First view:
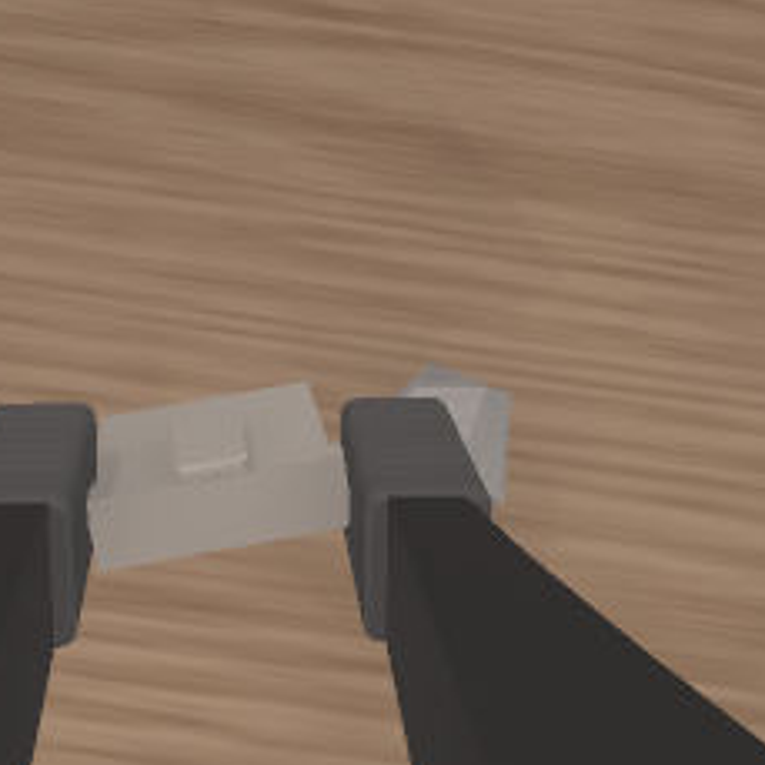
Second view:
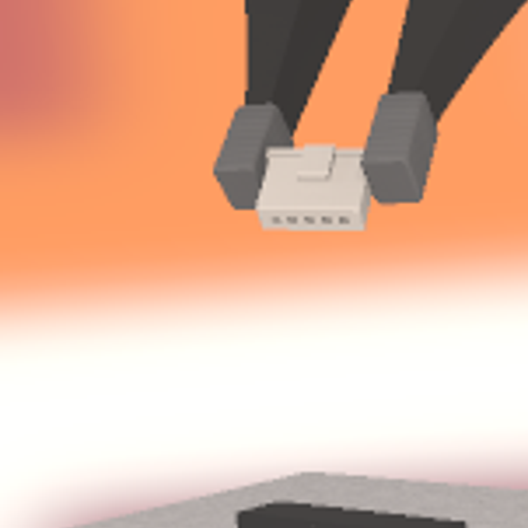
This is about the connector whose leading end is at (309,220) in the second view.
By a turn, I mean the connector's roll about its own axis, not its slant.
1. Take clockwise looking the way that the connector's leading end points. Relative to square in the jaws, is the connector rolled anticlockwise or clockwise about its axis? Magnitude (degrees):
Anticlockwise, 8 degrees
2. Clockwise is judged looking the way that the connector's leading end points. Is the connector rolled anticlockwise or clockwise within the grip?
Anticlockwise
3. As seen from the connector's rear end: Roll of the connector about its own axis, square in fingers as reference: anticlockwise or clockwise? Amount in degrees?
Anticlockwise, 8 degrees
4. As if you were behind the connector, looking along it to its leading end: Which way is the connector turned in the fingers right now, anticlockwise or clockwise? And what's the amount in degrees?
Anticlockwise, 8 degrees
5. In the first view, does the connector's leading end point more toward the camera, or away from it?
Away
